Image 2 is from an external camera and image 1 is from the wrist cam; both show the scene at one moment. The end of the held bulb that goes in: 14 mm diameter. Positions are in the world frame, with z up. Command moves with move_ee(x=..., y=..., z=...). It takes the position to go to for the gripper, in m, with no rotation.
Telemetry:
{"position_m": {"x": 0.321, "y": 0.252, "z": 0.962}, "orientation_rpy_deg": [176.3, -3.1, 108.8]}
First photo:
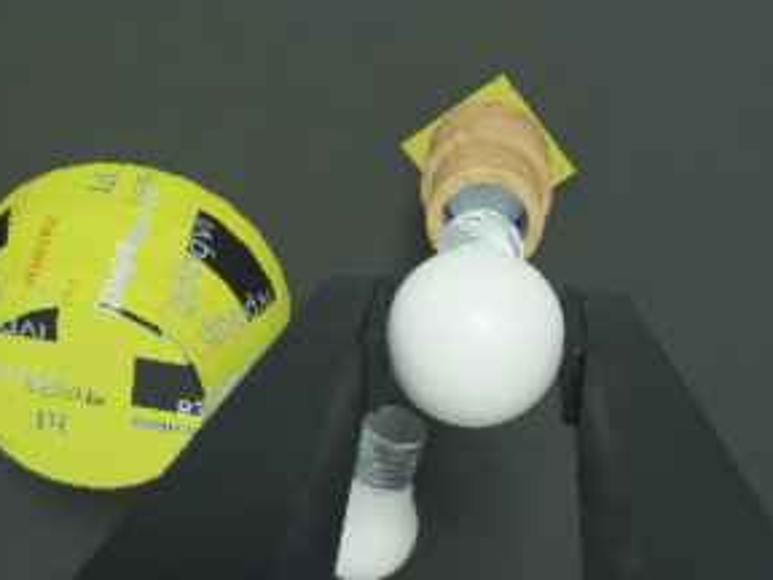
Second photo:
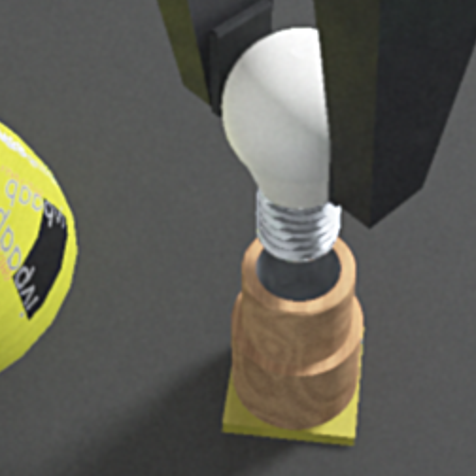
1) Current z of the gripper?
0.962
